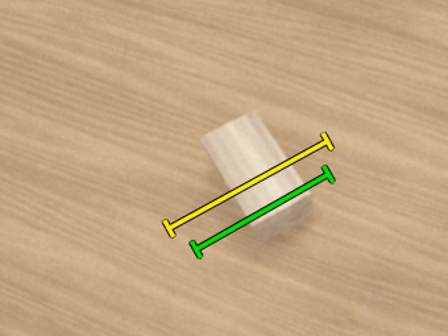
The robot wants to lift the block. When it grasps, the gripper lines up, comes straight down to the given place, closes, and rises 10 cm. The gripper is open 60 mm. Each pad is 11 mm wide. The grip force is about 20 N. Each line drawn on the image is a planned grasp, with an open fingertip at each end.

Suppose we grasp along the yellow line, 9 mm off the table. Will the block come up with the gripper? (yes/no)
yes
